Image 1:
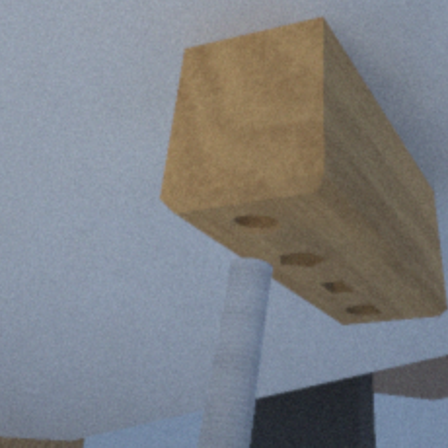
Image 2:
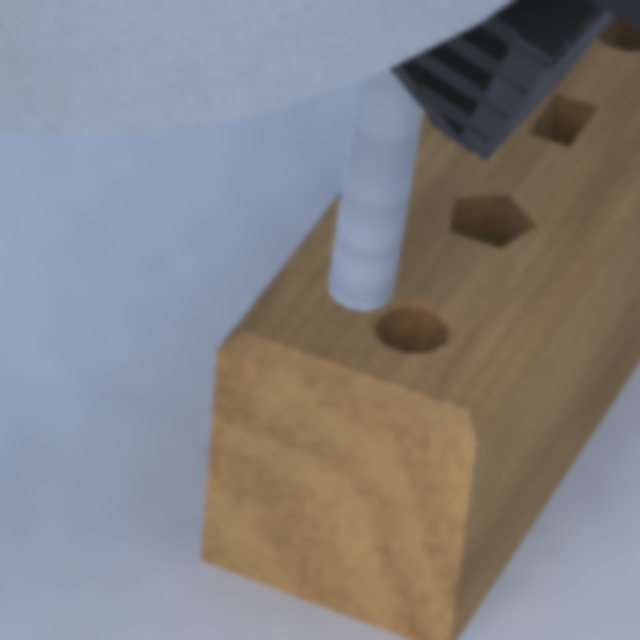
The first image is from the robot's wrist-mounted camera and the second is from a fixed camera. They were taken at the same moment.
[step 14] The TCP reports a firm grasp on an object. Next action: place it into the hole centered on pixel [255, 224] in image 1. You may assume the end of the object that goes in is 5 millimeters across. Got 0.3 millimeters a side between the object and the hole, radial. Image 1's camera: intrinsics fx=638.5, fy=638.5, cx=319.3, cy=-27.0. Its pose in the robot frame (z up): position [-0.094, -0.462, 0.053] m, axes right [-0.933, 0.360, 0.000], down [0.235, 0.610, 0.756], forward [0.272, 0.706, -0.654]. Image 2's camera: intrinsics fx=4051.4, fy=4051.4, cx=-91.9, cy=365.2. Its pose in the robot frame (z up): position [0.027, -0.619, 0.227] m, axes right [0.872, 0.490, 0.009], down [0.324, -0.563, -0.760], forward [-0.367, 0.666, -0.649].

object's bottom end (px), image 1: x=251, y=265
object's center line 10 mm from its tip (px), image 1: x=235, y=365
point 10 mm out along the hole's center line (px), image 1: x=250, y=310
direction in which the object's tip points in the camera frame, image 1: [0.09, -0.72, 0.68]
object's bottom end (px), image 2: x=360, y=287
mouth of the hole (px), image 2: x=412, y=325
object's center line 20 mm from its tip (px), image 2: x=391, y=92
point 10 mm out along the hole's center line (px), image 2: x=424, y=225
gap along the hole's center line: 6.8 mm
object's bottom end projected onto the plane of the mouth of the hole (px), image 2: x=353, y=355
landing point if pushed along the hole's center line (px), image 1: x=255, y=206
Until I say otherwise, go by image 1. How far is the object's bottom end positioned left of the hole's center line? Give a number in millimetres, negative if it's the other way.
0.2
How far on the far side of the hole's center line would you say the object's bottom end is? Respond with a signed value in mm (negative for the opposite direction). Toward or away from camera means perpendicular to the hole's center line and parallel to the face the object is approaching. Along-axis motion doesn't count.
-6.1
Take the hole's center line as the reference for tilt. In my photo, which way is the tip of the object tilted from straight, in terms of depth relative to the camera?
Away from the camera
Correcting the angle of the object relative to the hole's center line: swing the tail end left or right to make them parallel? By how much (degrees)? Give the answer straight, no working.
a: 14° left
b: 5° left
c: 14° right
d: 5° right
d
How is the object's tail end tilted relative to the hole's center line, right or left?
left
